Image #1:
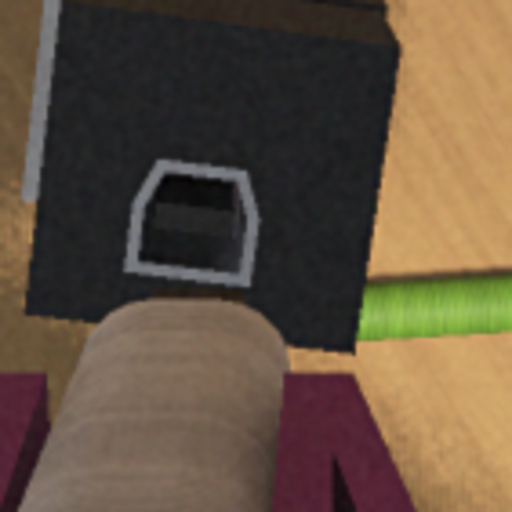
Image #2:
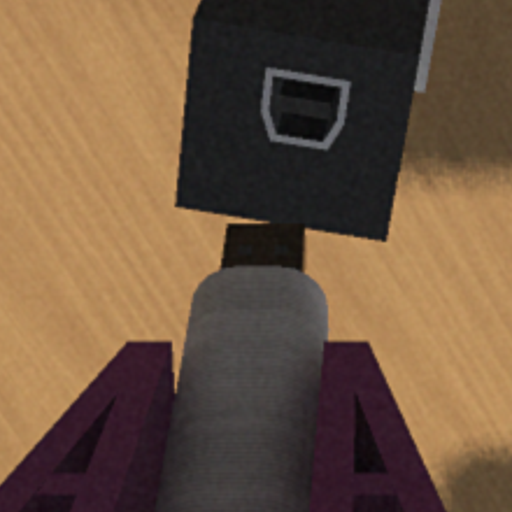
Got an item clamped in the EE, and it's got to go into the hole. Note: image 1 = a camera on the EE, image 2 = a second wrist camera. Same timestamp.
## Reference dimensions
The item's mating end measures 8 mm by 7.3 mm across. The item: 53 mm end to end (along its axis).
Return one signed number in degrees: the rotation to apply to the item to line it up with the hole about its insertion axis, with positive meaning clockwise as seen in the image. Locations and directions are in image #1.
8.4
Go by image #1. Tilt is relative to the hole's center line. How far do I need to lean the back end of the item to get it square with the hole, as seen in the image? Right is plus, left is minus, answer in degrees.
4.2°
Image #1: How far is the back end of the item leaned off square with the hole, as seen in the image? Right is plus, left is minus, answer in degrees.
-4.2°
